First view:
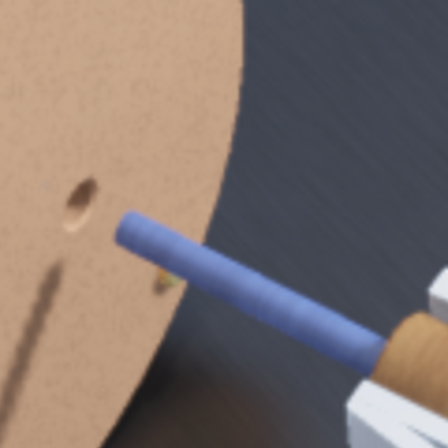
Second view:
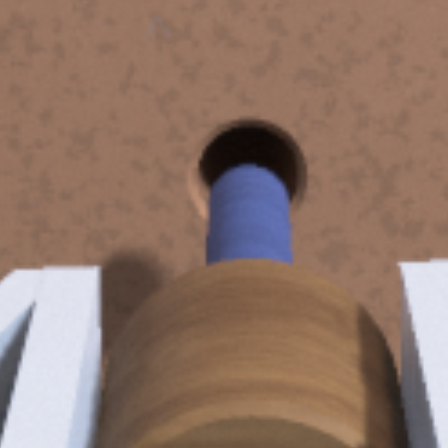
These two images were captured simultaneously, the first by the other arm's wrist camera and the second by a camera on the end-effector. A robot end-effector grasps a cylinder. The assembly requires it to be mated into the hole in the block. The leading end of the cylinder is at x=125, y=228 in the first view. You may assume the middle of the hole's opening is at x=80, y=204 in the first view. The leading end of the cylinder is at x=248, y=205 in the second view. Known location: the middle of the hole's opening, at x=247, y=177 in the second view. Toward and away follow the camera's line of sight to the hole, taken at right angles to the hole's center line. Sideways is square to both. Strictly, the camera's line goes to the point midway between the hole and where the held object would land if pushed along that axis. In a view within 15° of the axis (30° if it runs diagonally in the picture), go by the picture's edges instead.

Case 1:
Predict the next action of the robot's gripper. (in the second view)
It's lined up and straight, so push it straight in.
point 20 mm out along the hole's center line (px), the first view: x=217, y=275
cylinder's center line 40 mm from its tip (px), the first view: x=419, y=380
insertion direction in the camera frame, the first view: [-0.80, -0.31, 0.52]
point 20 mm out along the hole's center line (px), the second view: x=249, y=266
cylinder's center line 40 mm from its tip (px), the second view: x=251, y=421
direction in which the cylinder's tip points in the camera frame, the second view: [0.01, -0.32, 0.95]
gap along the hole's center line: 0.68 cm
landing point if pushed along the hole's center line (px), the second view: x=247, y=177
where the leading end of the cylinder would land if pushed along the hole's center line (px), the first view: x=80, y=204
